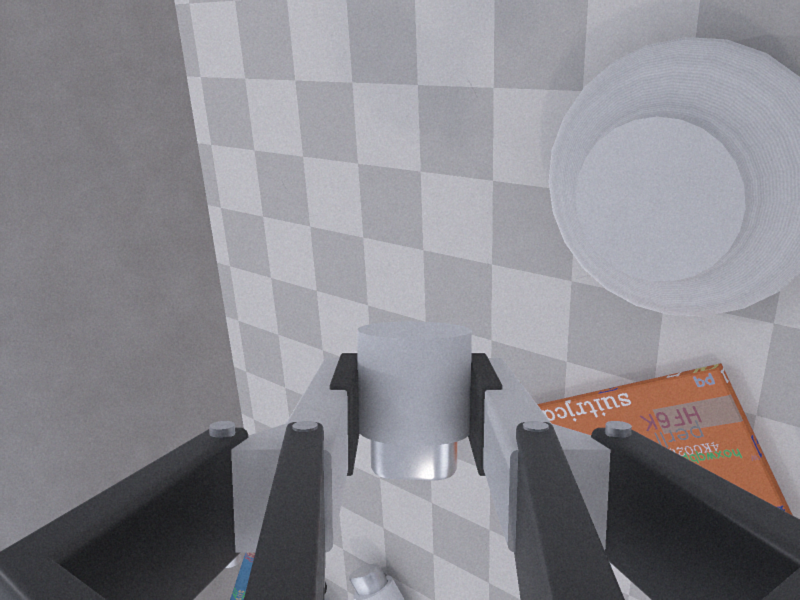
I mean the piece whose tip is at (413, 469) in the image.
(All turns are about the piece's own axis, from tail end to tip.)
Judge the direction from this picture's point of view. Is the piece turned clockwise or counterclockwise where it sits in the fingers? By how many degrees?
clockwise, 5°
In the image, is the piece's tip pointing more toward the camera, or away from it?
away
